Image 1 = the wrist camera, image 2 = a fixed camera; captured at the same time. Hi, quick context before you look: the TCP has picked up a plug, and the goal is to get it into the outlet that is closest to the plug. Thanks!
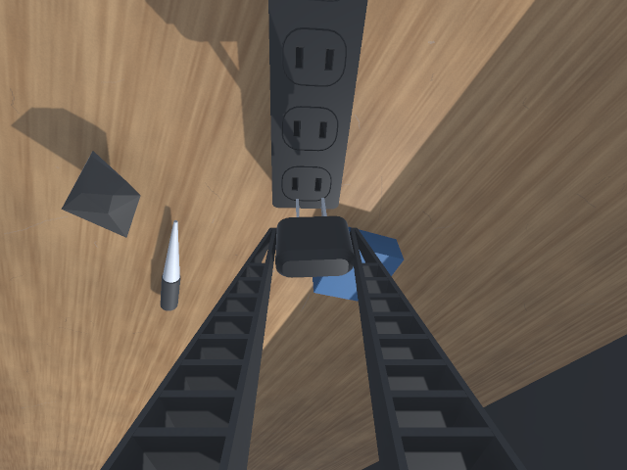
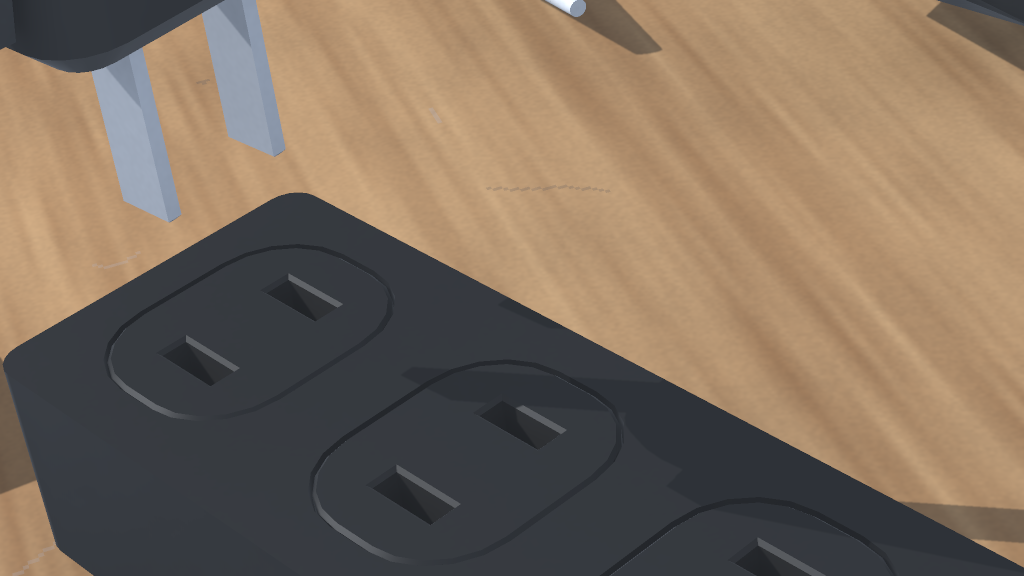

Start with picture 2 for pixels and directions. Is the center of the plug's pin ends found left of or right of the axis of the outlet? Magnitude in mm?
1 mm left
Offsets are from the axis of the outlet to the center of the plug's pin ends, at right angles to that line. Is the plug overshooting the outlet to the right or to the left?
left
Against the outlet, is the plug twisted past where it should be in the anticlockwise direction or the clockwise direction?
anticlockwise
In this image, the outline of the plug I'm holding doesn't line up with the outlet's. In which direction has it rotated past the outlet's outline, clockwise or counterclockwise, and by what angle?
Counterclockwise, 3.7°.
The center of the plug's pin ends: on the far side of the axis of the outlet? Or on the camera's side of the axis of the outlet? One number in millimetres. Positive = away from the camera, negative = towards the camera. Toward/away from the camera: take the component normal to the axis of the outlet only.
-1
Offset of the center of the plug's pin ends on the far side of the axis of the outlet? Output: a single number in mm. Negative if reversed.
-1
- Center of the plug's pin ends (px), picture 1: [310, 203]
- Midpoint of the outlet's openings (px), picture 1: [306, 184]
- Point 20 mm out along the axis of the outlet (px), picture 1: [308, 205]
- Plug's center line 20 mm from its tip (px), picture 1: [312, 228]
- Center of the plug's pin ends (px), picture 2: [206, 178]
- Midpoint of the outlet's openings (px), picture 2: [250, 328]
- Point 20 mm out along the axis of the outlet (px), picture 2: [210, 151]
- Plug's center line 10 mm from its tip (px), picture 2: [184, 83]
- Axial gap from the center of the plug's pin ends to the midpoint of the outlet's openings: 18 mm
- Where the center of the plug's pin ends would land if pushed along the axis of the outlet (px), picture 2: [241, 333]
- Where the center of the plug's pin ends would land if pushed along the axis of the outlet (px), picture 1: [308, 184]
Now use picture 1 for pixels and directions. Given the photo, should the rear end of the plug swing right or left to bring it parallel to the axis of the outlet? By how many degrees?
0.0°
